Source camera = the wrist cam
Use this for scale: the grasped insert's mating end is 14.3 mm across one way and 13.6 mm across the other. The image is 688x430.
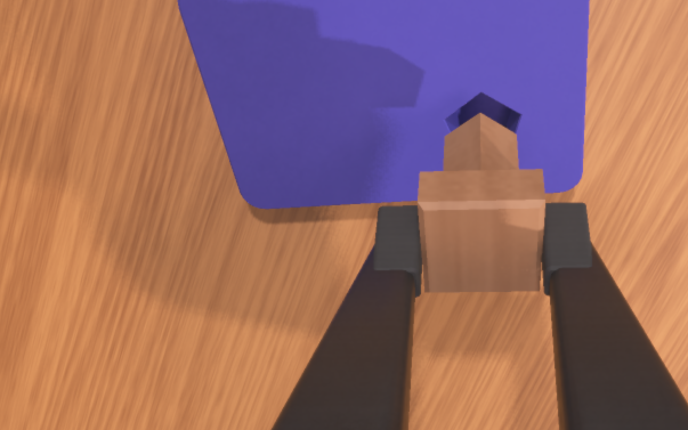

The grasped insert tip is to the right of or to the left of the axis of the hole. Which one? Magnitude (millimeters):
left, 0.6 mm

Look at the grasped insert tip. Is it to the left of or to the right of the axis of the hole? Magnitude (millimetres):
left, 0.6 mm

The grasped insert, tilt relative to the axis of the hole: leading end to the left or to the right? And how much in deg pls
0°

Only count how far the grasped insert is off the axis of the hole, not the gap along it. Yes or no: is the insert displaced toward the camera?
Yes

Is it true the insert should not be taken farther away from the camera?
No

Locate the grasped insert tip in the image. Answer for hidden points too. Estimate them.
(480, 145)

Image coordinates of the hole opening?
(483, 128)

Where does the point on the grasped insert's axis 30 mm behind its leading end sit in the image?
(481, 243)

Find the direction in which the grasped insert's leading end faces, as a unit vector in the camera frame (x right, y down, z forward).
[0.04, -0.72, 0.69]

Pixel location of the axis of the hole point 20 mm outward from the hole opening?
(483, 181)

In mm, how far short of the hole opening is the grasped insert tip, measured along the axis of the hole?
18.4 mm

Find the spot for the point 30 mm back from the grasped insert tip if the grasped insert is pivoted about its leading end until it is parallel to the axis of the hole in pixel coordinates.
(480, 242)

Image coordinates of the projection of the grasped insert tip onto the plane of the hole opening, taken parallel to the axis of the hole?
(480, 97)

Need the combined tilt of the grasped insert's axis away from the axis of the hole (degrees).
1°
